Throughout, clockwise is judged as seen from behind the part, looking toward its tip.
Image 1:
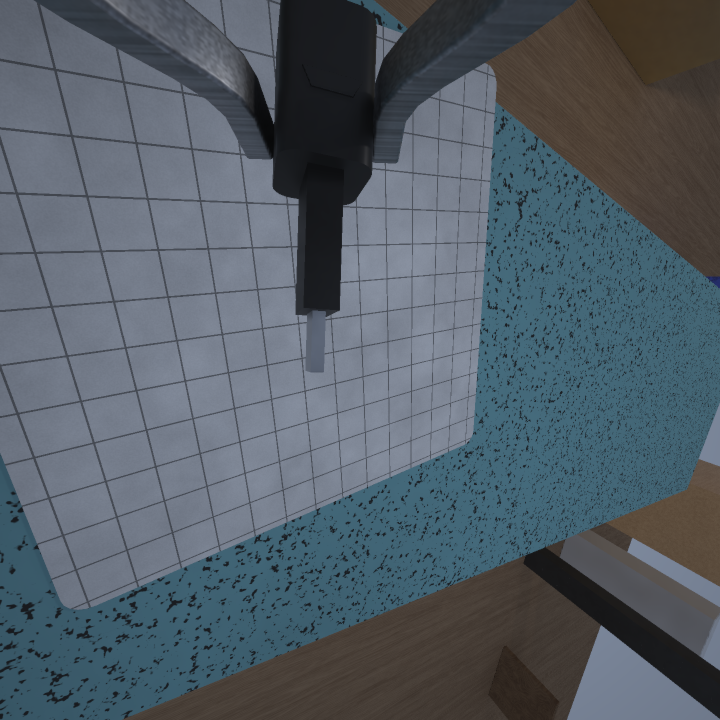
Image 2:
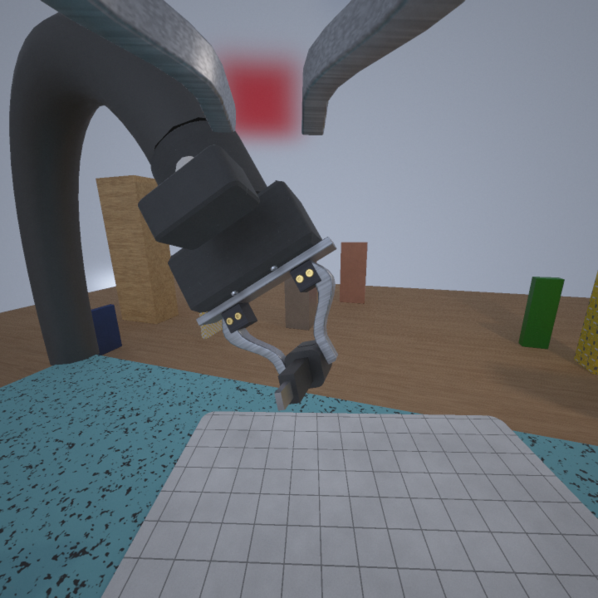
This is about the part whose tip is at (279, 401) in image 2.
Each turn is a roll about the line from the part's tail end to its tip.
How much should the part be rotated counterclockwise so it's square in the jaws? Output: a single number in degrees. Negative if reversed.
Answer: -17.5
